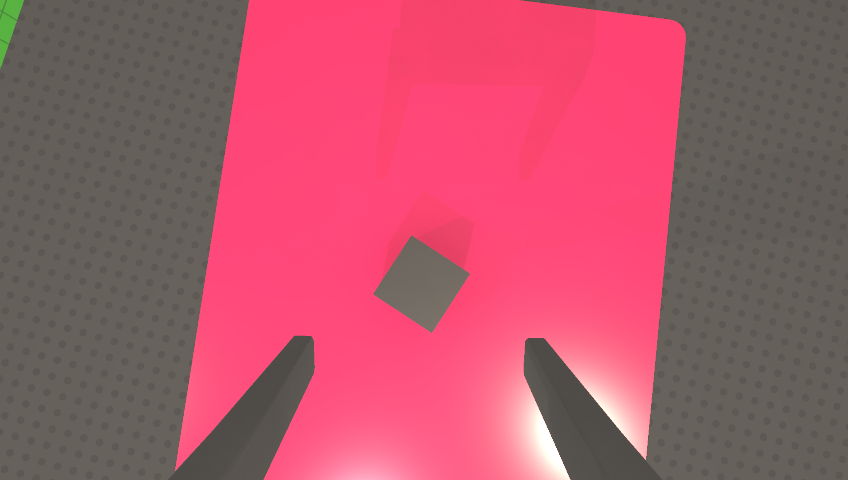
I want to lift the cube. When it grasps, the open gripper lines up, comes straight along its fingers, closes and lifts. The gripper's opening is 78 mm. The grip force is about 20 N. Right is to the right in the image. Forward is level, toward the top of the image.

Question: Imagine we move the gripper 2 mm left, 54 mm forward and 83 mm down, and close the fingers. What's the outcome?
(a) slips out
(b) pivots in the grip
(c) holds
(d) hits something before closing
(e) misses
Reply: a

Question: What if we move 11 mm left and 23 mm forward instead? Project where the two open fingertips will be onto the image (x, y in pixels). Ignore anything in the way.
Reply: (285, 292) and (493, 294)

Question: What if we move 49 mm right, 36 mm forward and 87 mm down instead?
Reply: (437, 259) and (571, 260)

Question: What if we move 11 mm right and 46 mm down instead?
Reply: (361, 333) and (524, 335)

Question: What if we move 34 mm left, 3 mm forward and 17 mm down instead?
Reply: (241, 339) and (432, 341)
